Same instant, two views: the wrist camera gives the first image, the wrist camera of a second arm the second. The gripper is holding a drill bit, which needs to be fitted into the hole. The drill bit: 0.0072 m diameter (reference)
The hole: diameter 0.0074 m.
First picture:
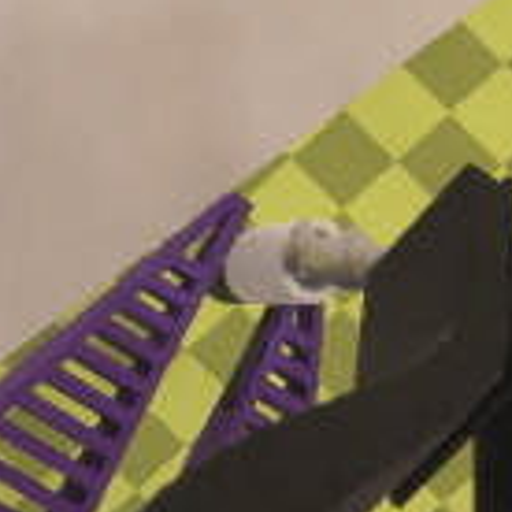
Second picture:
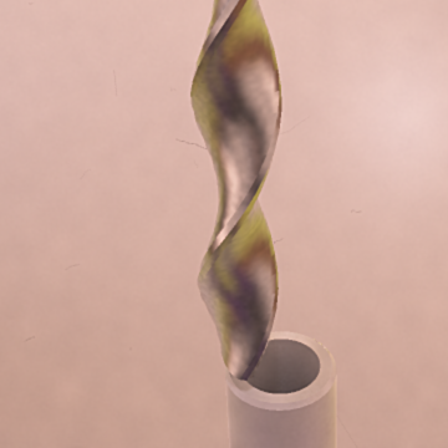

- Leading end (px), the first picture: (296, 246)
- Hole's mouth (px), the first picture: (315, 260)
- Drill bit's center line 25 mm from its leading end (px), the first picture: (373, 260)
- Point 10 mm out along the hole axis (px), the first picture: (344, 258)
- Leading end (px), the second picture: (238, 351)
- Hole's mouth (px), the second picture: (280, 365)
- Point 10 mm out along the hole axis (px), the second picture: (277, 273)
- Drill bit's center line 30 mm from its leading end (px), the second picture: (236, 50)
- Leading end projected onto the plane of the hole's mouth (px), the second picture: (239, 367)
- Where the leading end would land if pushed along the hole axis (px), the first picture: (291, 246)

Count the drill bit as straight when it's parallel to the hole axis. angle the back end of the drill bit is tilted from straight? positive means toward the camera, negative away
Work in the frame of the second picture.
+4.9°

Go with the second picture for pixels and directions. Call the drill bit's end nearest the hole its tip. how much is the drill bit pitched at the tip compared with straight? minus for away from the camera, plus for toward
-4.9°

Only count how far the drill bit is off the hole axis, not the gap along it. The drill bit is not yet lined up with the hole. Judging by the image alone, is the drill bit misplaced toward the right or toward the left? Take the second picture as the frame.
Toward the left

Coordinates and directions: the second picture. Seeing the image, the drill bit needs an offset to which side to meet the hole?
The right

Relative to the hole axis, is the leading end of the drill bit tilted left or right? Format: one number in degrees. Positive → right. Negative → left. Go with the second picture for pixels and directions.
-2.0
